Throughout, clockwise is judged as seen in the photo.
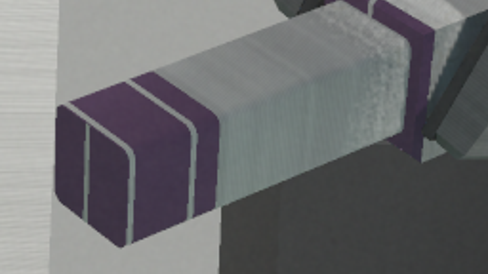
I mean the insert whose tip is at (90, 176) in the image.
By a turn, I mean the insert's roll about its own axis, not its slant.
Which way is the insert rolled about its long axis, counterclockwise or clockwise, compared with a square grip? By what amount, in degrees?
11° counterclockwise
